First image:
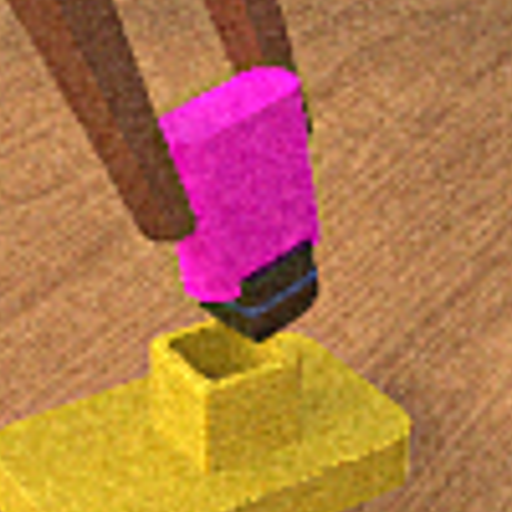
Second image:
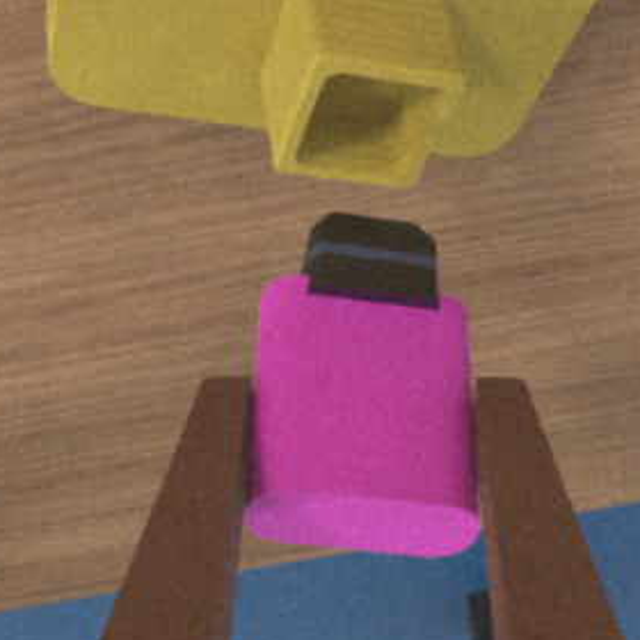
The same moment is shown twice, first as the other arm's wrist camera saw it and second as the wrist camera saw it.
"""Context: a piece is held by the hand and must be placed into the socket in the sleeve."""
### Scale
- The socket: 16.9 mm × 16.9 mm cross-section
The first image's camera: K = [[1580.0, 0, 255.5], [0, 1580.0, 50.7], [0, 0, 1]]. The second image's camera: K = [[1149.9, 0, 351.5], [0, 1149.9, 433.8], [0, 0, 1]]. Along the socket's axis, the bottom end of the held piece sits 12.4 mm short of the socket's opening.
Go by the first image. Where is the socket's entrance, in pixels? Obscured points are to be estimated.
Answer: (225, 348)
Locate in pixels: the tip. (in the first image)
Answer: (262, 313)
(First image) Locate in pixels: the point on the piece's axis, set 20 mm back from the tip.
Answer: (246, 218)
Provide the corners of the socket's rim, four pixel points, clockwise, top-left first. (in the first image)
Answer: (163, 341), (238, 315), (288, 355), (210, 383)
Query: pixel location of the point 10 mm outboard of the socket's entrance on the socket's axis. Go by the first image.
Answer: (225, 301)
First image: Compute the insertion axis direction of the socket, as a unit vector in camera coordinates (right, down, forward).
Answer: [-0.01, 0.93, 0.37]
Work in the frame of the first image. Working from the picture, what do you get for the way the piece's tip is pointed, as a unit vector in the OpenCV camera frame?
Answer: [0.14, 0.89, 0.44]
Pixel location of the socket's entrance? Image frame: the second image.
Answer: (368, 128)
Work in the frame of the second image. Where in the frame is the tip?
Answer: (364, 250)
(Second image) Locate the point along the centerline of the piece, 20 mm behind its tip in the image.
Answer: (363, 368)
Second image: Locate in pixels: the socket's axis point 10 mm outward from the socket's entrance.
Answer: (379, 184)
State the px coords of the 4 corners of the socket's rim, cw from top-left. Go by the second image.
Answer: (327, 70), (449, 90), (404, 179), (290, 164)
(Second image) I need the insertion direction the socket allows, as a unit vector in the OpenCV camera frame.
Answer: [-0.14, -0.86, 0.49]
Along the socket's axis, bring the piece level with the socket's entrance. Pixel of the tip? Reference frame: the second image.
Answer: (351, 182)
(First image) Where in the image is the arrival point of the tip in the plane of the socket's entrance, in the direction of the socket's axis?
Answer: (261, 372)
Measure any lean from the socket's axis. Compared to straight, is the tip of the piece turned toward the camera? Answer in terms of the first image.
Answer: No
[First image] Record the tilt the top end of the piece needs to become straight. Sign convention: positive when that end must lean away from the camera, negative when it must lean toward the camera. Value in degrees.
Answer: 5°
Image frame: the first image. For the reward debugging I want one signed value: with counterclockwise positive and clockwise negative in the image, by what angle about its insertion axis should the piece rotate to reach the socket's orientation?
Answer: -8°
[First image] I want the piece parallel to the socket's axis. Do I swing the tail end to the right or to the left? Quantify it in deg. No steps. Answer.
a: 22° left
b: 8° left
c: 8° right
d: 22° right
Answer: c
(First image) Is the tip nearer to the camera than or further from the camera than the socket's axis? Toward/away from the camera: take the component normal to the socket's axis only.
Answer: nearer
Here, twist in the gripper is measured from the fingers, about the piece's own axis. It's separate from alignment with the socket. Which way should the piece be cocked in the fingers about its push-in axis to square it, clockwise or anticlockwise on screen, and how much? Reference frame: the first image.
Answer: anticlockwise, 11°
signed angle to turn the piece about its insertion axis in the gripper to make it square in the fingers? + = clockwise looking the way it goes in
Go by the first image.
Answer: -11°
